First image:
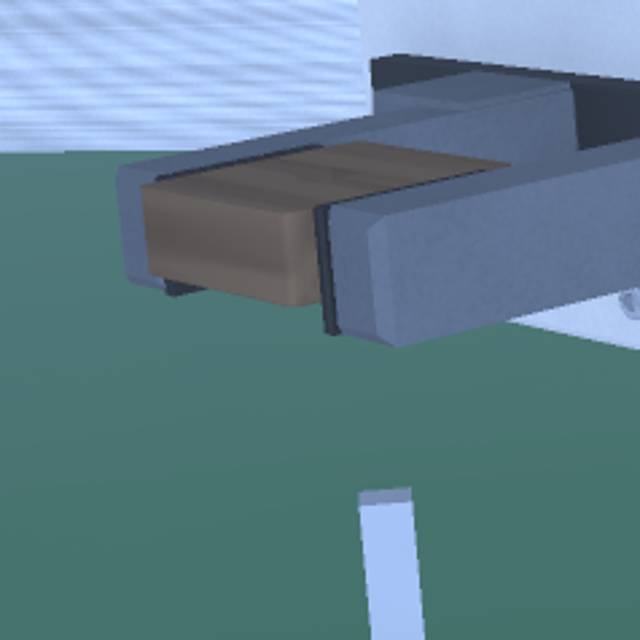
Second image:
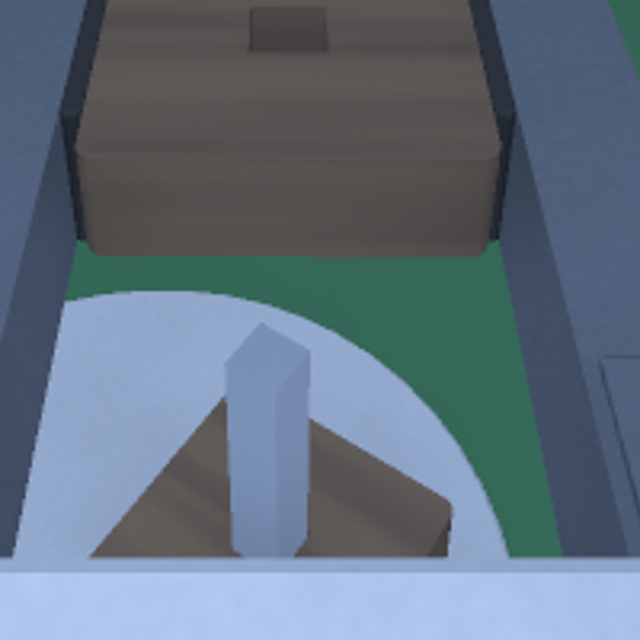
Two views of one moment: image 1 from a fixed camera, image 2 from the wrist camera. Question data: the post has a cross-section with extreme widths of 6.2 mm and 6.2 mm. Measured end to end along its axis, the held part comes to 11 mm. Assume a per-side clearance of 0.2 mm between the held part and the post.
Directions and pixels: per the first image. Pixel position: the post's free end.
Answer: (385, 496)
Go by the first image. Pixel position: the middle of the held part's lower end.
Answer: (332, 264)
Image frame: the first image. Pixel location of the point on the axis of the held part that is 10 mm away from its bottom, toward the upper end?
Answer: (323, 179)
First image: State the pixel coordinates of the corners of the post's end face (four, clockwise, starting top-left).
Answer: (358, 491), (410, 487), (412, 501), (359, 506)
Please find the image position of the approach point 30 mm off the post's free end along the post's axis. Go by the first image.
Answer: (361, 245)
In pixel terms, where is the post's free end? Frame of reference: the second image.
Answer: (267, 356)
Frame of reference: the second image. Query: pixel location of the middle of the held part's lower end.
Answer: (287, 123)
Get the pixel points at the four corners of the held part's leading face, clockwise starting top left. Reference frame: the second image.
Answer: (130, 18), (444, 19), (490, 259), (84, 258)
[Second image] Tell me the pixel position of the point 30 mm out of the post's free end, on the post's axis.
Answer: (264, 129)
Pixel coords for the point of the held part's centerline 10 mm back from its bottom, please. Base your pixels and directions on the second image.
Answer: (288, 34)
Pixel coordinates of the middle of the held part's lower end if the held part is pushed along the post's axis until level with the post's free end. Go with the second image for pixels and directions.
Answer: (287, 332)
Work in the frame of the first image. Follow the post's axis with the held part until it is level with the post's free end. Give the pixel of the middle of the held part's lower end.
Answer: (354, 499)
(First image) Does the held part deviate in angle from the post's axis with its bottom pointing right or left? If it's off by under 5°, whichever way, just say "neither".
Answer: neither
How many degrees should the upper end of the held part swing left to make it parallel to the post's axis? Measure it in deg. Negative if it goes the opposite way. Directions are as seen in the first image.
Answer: 0
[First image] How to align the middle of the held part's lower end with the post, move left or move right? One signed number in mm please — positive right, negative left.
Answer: 4
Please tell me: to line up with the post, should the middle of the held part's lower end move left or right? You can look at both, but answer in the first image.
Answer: Right
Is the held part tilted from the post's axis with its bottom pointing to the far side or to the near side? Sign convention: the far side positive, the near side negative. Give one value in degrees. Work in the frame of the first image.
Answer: 0
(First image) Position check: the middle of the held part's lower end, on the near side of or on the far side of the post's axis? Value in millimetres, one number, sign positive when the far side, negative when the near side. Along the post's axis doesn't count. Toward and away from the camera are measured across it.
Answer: 0
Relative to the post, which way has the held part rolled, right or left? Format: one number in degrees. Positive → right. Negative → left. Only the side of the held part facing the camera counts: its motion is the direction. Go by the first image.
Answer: 34
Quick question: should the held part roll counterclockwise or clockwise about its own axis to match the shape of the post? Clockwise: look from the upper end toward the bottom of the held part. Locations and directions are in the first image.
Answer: Clockwise
